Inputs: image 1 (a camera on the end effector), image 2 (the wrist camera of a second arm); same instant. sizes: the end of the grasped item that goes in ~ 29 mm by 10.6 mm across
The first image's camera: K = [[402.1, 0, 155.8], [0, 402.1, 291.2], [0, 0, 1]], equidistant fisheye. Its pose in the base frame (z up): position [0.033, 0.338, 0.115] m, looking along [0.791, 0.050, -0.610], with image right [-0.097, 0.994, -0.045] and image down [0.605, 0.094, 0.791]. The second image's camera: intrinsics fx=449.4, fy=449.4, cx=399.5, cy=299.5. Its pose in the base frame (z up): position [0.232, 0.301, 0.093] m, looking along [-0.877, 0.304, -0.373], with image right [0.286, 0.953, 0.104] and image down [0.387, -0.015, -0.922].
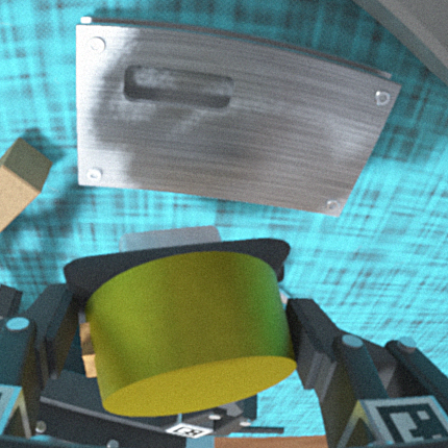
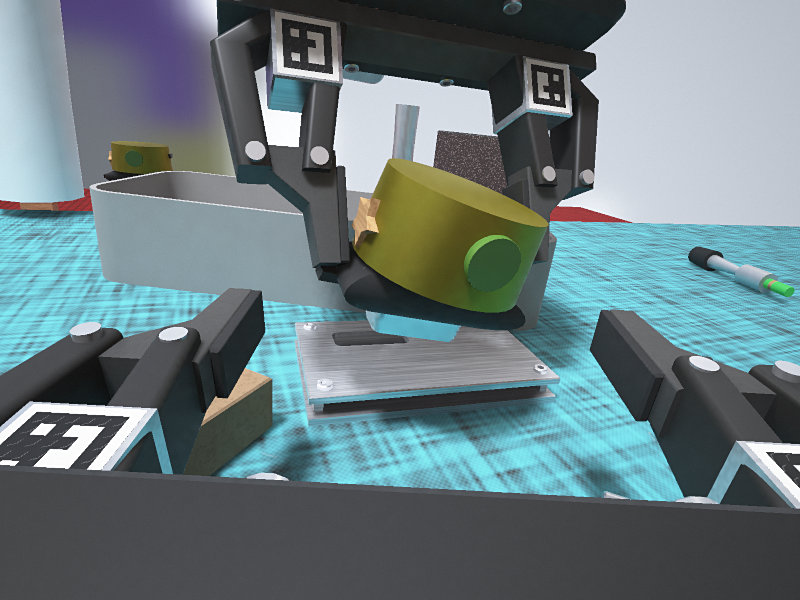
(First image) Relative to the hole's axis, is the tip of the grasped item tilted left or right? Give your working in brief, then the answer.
Tip at (168, 239)
30 mm back along its center line: (189, 335)
If it were straight, that would be at (164, 328)
The difference has a component of 25.3 px right
At about 4.06 px/mm, that's 25.3 / 4.06 = 6.2 mm
Its tail end leans asin(6.2 / 30) = 12° that way, so its tip points left
Answer: Left
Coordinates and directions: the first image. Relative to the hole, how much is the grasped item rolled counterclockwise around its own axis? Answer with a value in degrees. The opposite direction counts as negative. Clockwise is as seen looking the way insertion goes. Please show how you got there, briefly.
Across its tip, its midline runs from (120, 245) to (213, 235)
Matched to the hole, that would run from (120, 243) to (213, 236)
So it's rolled about 3° counterclockwise
Answer: 3
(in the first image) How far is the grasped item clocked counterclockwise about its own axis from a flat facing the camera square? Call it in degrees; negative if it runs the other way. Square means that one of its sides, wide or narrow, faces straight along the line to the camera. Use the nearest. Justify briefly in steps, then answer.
Across its tip, its midline runs from (120, 245) to (213, 235)
Square to the camera, that would run from (121, 250) to (214, 229)
So it's rolled about 12° clockwise
Answer: -12
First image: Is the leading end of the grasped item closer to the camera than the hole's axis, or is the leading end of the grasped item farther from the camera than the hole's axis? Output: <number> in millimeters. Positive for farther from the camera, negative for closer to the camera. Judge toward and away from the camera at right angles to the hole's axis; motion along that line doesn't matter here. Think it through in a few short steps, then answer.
The first image: tip at (168, 239), hole at (178, 88)
The second image: tip at (409, 328), hole at (370, 337)
Let g be the gap along the axis, d the offset away from the first image's camera, and s the offset to the right in the first image
s ≈ -2.1 mm
In the first image it looks 42.6 mm out along the axis: 0.4 g + 0.92 d + 0.02 s = 42.6
In the second image it looks 3.9 mm out along the axis: 0.89 g - 0.42 d + 0.17 s = 3.9
Solving: g = 22.1 mm, d = 36.7 mm
Answer: 36.7
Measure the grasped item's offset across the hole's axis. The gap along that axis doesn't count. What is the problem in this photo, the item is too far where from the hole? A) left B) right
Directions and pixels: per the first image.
A
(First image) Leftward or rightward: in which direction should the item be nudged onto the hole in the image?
Rightward
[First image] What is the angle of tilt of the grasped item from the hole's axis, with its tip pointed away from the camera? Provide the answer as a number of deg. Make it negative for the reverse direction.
-9
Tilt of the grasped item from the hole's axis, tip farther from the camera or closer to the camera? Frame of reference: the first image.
Closer
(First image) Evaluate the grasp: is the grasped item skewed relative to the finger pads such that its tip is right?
No
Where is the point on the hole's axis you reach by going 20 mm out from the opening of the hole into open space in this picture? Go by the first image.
(178, 121)
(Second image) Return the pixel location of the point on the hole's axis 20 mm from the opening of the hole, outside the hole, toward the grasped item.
(375, 291)
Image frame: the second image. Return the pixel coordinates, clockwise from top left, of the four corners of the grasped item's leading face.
(364, 313), (441, 325), (453, 342), (373, 332)
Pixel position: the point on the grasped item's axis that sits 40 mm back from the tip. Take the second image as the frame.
(461, 208)
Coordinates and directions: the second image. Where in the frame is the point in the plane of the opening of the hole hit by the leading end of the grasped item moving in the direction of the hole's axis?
(402, 389)
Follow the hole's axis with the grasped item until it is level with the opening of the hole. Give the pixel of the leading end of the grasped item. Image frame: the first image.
(169, 192)
